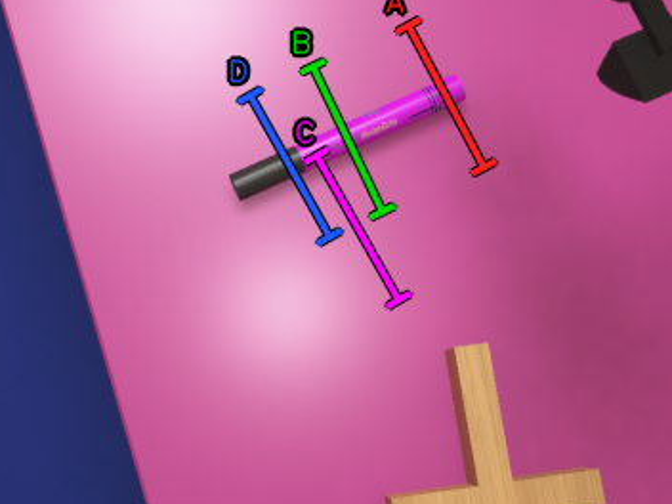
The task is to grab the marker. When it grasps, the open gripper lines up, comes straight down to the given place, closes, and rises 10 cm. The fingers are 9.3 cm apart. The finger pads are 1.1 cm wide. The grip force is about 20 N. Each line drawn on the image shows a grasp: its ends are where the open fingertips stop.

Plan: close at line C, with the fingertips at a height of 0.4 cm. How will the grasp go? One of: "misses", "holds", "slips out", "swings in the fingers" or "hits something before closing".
hits something before closing
